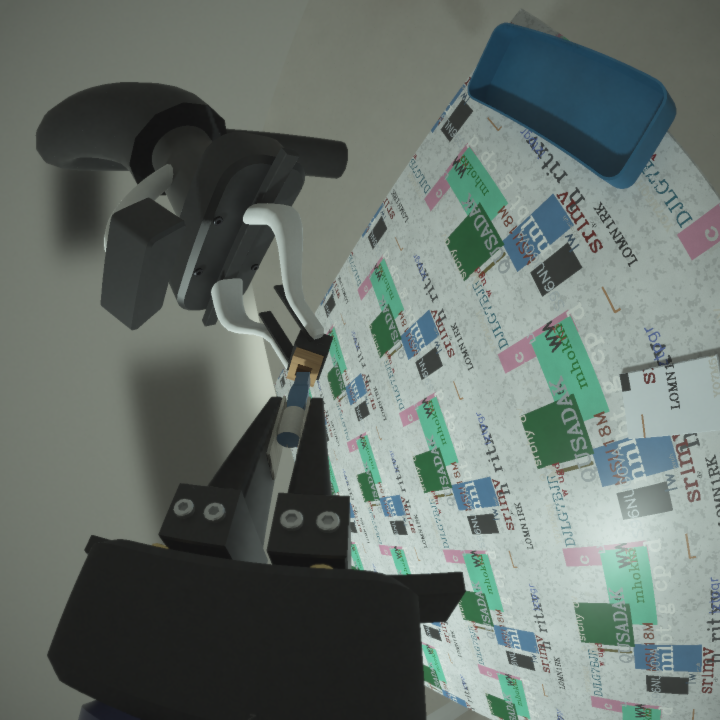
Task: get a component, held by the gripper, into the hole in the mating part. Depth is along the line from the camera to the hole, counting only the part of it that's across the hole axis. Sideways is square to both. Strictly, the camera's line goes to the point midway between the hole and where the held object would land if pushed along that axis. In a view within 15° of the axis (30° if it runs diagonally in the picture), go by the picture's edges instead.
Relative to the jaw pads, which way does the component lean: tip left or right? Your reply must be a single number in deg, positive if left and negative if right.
0

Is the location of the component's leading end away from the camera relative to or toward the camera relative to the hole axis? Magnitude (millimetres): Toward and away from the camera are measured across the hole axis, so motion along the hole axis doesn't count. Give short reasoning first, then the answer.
Tip at [303, 377], hole at [303, 371]
Gap along the axis ≈ 2.1 mm
Pushed straight in, it lands at [304, 374]
Its miss has a component of 1.7 px away from the camera
Scale that way ≈ 1.96 px/mm
Offset = 1.7 / 1.96 = 0.9 mm
Answer: Away, 0.9 mm

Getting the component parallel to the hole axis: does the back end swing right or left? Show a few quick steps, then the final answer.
Tip at [303, 377]
30 mm back along its center line: [292, 425]
If it were straight, that would be at [287, 425]
The difference has a component of 4.5 px right
At about 2.88 px/mm, that's 4.5 / 2.88 = 1.6 mm
Its back end leans asin(1.6 / 30) = 3° that way, so its tip points left
Answer: Left

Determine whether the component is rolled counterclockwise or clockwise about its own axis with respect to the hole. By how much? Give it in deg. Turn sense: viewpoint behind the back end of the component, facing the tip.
Counterclockwise, 19 degrees
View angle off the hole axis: 35 degrees
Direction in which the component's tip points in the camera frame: [0.01, -0.54, 0.84]
